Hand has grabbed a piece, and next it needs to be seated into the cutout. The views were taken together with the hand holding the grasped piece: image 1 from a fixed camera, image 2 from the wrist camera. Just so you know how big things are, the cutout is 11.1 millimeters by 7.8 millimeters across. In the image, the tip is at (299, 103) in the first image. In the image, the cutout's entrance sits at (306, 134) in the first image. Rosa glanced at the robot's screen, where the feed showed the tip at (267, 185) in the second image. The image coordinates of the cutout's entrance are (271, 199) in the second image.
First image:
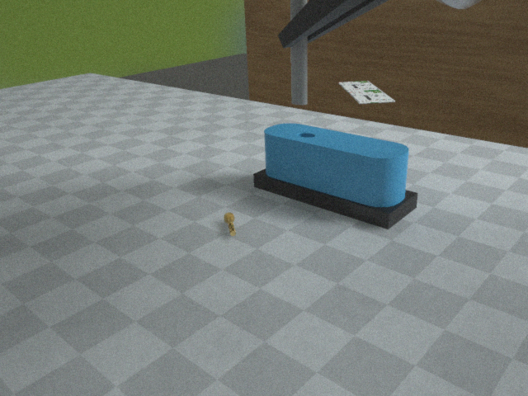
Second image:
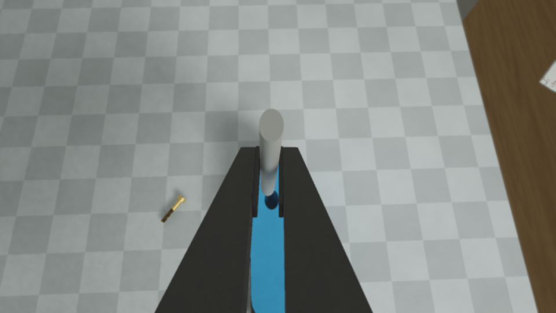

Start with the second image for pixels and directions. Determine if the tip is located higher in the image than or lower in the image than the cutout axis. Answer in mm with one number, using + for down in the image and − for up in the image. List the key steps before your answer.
Tip at (267, 185), cutout at (271, 199)
Gap along the axis ≈ 18.4 mm
Pushed straight in, it lands at (268, 193)
Its miss has a component of 6.1 px up in the image
Scale that way ≈ 1.82 px/mm
Offset = 6.1 / 1.82 = 3.4 mm
=> -3.4

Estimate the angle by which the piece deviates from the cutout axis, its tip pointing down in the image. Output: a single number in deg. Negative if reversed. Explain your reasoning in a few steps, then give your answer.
Tip at (267, 185)
50 mm back along its center line: (269, 150)
If it were straight, that would be at (265, 152)
The difference has a component of 2.6 px up in the image
At about 2.78 px/mm, that's 2.6 / 2.78 = 0.9 mm
Its tail end leans asin(0.9 / 50) = 1° that way, so its tip points down in the image
=> 1

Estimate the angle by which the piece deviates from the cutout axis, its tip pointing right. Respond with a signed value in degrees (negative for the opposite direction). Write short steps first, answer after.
Tip at (267, 185)
50 mm back along its center line: (269, 150)
If it were straight, that would be at (265, 152)
The difference has a component of 4.4 px right
At about 2.93 px/mm, that's 4.4 / 2.93 = 1.5 mm
Its tail end leans asin(1.5 / 50) = 2° that way, so its tip points left
=> -2

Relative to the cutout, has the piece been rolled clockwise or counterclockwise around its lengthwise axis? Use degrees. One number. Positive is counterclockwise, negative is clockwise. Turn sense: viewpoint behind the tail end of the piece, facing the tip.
-2
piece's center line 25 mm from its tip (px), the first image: (299, 58)
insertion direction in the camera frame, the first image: [0.04, 0.91, 0.42]
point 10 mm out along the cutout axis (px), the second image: (271, 195)
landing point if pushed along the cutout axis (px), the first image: (299, 134)

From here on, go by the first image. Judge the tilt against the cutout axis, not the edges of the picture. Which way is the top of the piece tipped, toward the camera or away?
away

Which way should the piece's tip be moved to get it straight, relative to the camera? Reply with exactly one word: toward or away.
away

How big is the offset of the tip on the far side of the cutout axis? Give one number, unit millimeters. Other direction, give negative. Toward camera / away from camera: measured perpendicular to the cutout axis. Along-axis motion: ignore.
0.8
